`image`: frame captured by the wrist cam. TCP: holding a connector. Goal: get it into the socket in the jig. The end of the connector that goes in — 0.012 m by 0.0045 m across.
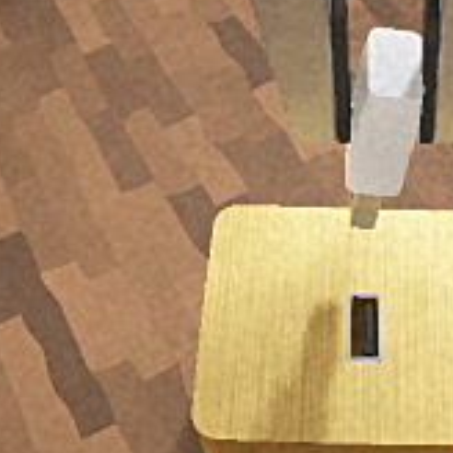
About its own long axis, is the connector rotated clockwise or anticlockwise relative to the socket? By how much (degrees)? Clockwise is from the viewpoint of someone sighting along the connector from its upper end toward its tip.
0 deg

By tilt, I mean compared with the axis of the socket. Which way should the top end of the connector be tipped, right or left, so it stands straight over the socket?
It should be tipped left.

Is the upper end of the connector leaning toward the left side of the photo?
No

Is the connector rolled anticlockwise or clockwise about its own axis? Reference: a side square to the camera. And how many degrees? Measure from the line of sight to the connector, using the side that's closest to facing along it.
Anticlockwise, 10 deg

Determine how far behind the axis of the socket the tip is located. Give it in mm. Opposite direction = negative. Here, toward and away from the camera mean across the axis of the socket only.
17.7

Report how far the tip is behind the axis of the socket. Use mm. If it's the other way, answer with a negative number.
17.7

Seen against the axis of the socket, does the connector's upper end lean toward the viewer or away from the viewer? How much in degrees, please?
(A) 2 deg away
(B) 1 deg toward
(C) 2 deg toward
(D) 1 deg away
A

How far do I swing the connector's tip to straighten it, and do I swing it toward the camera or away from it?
2°, away from the camera

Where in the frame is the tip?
[362, 201]

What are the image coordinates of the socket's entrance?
[364, 326]

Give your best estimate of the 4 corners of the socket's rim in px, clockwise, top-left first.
[351, 296], [377, 296], [377, 358], [350, 357]

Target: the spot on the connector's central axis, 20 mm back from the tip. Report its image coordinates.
[380, 125]

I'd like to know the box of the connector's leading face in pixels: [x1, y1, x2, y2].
[348, 173, 374, 230]

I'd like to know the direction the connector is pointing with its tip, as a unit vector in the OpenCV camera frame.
[-0.18, 0.58, 0.79]

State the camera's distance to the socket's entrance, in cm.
15.8 cm

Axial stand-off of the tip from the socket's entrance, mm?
13.0 mm

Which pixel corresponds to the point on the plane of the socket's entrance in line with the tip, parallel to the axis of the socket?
[360, 242]

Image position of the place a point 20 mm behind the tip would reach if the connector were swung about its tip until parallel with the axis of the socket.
[365, 126]

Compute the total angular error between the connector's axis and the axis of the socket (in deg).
7 deg
